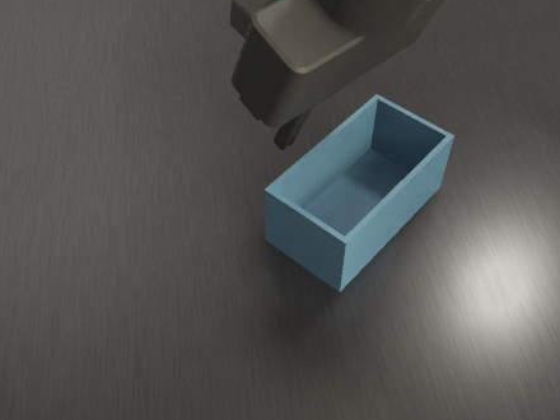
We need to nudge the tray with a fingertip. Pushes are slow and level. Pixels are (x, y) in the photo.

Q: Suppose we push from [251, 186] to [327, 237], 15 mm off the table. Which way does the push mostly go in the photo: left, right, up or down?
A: right

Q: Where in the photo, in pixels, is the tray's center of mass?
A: [358, 193]

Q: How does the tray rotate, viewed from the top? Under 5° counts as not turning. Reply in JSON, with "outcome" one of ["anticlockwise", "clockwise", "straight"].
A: {"outcome": "anticlockwise"}
